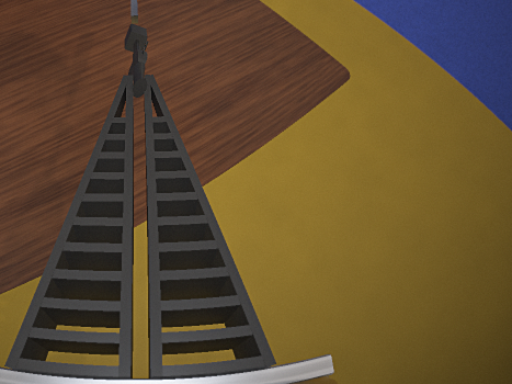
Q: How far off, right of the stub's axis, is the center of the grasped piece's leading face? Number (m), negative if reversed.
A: 0.0001
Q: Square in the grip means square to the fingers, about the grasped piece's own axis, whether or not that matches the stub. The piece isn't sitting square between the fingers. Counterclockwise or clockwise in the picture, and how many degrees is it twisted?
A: Clockwise, 21°
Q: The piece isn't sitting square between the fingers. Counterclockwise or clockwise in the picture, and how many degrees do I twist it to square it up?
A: Counterclockwise, 21°
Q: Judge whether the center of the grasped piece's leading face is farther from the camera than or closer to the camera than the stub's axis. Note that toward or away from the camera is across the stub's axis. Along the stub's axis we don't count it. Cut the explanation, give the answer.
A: farther
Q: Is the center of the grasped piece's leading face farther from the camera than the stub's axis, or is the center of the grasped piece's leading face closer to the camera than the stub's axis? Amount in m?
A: 0.0023 m farther
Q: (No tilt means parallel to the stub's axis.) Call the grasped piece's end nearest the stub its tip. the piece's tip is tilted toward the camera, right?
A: no
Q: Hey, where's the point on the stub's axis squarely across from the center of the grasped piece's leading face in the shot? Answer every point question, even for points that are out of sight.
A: [134, 30]
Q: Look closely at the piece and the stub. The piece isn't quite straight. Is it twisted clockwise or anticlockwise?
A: clockwise
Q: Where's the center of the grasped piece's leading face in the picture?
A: [135, 34]
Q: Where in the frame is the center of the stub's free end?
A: [134, 19]
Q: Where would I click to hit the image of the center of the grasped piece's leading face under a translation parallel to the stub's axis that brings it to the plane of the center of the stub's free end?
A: [135, 23]
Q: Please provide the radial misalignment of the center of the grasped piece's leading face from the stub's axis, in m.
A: 0.0023
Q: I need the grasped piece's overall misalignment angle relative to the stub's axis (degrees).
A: 9
